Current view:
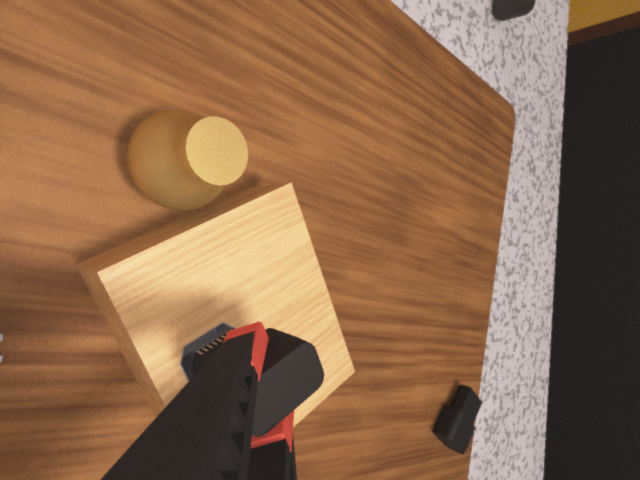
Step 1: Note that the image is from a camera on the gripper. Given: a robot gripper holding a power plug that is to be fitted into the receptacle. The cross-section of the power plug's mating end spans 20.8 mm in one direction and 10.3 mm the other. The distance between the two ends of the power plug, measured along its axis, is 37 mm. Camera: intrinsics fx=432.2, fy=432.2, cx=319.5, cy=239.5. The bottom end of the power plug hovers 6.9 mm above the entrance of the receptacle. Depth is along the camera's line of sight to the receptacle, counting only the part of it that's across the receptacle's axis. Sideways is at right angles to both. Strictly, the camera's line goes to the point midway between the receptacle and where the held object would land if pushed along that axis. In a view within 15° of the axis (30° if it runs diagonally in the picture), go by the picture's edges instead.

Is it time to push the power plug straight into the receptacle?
Yes. It's lined up and straight, so push it straight in.

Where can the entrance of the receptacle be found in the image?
(210, 348)

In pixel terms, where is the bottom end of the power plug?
(219, 353)

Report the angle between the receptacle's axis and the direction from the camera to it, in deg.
30.3°

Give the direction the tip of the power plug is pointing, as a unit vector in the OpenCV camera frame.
[-0.64, -0.04, 0.77]

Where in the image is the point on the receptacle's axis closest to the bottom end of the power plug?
(219, 353)

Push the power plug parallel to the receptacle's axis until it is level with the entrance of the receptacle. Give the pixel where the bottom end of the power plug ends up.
(210, 348)
